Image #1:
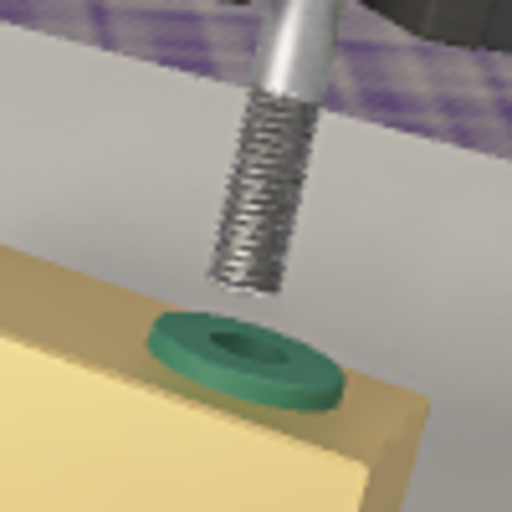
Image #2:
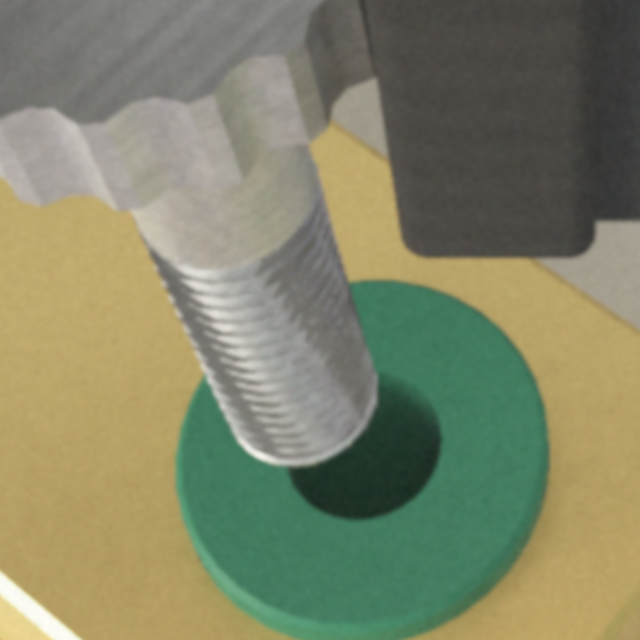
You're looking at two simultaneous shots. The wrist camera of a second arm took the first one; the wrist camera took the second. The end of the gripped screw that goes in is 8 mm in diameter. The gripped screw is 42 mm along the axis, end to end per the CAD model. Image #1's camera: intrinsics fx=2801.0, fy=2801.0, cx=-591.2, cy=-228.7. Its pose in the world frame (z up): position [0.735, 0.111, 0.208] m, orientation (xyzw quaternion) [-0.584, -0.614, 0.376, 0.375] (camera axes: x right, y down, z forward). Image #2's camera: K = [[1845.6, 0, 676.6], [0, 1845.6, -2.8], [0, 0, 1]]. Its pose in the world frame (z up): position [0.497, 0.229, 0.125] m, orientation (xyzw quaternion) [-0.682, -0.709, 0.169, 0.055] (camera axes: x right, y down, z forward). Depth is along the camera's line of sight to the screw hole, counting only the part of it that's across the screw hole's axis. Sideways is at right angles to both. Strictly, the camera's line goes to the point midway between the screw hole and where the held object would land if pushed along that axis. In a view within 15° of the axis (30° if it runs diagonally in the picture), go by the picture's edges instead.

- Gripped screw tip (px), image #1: (243, 285)
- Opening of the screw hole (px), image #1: (249, 347)
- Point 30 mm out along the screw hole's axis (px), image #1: (321, 80)
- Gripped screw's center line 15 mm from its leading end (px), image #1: (273, 150)
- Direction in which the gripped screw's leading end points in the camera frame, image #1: [-0.17, 0.98, 0.14]
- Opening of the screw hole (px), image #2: (363, 443)
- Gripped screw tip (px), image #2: (302, 397)
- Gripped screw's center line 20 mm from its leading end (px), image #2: (233, 209)
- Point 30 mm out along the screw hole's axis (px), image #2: (300, 174)
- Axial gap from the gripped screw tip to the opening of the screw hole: 6.6 mm
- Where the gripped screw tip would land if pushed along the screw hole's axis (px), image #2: (316, 445)
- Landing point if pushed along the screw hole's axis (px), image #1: (227, 344)
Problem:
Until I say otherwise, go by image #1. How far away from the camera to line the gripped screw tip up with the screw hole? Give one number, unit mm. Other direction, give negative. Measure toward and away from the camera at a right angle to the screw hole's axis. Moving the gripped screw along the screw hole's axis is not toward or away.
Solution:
1.2
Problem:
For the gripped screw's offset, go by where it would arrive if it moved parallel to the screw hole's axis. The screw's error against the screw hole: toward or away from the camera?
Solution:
Toward
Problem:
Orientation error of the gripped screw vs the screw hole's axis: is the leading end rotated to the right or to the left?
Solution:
Right
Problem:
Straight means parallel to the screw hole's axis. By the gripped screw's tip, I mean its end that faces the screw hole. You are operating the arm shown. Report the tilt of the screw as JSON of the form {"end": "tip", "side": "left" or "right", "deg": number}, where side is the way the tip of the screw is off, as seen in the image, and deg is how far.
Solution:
{"end": "tip", "side": "right", "deg": 2}
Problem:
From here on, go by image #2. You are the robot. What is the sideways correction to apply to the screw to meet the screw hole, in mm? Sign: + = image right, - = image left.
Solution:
+2.5 mm
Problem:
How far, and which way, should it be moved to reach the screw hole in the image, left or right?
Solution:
2.5 mm right
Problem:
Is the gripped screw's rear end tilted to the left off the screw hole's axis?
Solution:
Yes
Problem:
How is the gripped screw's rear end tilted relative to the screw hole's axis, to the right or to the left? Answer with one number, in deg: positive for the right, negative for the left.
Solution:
-2
